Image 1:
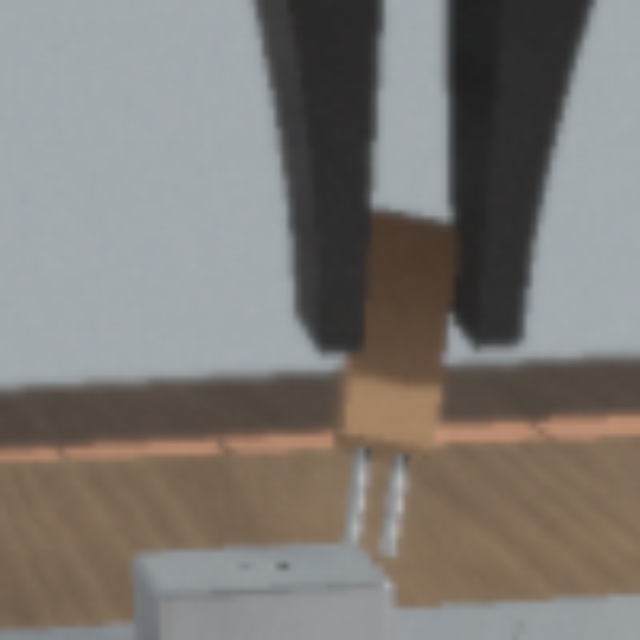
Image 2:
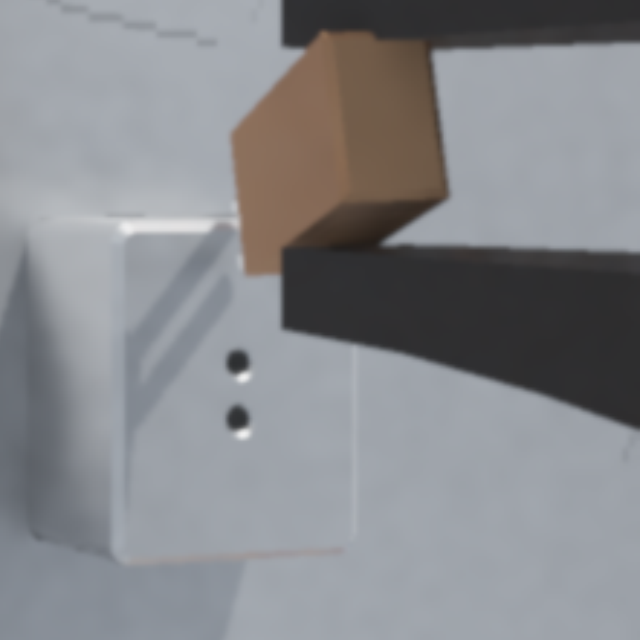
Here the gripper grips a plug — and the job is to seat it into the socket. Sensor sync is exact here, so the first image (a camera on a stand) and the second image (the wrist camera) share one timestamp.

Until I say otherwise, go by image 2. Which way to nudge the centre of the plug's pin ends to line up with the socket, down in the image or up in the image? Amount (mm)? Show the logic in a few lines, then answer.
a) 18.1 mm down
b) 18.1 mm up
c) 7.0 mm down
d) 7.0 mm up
Tip at [246, 233], socket at [240, 391]
Gap along the axis ≈ 0.7 mm
Pushed straight in, it lands at [236, 232]
Its miss has a component of 157.6 px up in the image
Scale that way ≈ 22.37 px/mm
Offset = 157.6 / 22.37 = 7.0 mm
=> c
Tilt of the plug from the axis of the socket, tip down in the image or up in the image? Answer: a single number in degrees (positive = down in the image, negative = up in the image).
10
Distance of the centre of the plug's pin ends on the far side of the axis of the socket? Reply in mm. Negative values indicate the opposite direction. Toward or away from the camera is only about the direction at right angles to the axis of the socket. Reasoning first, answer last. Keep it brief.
Image 2: tip at [246, 233], socket at [240, 391]
Image 1: tip at [369, 550], socket at [261, 566]
Let g be the gap along the axis, d the offset away from image 2's camera, and s the offset downward in image 2
s ≈ -7.0 mm
In image 2 it looks -0.6 mm out along the axis: 0.62 g + 0.79 d + 0.04 s = -0.6
In image 1 it looks 1.0 mm out along the axis: 0.98 g - 0.22 d - 0.01 s = 1.0
Solving: g = 0.7 mm, d = -1.0 mm
=> -1.0
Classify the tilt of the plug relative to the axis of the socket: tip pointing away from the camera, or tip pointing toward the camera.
away
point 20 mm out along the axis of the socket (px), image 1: [256, 261]
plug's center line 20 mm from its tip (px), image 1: [407, 262]
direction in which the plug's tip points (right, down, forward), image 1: [-0.09, 0.95, -0.29]
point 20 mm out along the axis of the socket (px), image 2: [609, 449]
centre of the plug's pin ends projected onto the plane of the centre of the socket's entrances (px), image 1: [369, 560]
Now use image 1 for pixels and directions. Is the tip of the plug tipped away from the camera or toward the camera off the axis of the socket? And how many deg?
toward, 28 deg
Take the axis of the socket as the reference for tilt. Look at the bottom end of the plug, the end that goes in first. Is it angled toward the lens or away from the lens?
toward
